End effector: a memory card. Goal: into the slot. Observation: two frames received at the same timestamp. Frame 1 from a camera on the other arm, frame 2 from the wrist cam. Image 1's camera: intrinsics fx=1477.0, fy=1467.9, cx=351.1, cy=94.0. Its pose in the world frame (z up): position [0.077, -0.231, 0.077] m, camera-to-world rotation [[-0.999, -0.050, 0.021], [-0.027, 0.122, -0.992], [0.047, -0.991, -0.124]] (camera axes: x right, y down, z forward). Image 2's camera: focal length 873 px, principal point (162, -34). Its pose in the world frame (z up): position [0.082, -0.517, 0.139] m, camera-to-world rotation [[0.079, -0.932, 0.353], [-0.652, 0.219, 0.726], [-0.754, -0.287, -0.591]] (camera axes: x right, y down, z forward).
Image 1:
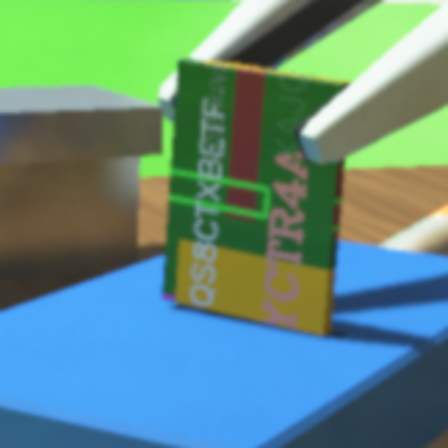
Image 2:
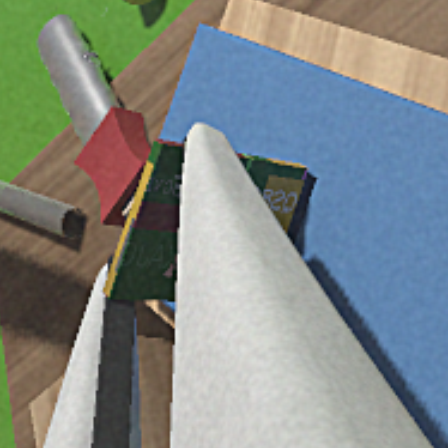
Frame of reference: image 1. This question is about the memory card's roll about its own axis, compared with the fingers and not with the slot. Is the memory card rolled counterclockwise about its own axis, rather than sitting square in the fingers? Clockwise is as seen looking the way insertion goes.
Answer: yes
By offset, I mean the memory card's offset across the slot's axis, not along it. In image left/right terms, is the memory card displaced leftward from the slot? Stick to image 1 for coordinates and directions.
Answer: Yes
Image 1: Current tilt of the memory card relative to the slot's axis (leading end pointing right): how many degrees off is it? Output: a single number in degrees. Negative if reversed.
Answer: -2
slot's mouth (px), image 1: (258, 320)
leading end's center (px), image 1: (244, 316)
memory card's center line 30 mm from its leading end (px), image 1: (261, 85)
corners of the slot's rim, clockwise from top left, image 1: (169, 307), (181, 302), (350, 333), (340, 338)
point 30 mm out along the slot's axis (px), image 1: (267, 89)
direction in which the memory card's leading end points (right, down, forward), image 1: [-0.08, 0.99, 0.14]
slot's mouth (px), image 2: (287, 245)
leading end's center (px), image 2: (281, 233)
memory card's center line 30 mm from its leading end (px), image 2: (142, 219)
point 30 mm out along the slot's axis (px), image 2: (149, 224)
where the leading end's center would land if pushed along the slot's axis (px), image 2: (284, 234)
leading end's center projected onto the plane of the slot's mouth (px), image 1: (244, 320)
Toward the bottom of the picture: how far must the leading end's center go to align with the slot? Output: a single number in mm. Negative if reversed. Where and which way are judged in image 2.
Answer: 2
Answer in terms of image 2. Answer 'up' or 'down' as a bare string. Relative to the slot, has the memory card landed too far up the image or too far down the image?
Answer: up
